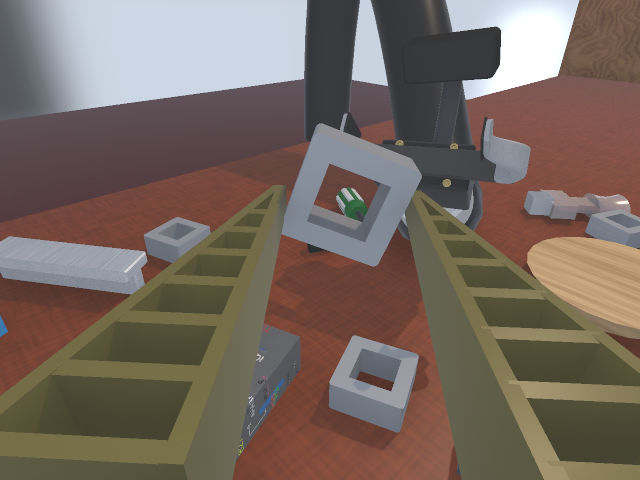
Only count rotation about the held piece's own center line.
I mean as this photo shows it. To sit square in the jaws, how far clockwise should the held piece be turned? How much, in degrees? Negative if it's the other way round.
-19

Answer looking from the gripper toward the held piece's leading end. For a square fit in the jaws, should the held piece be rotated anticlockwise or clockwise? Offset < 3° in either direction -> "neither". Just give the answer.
anticlockwise
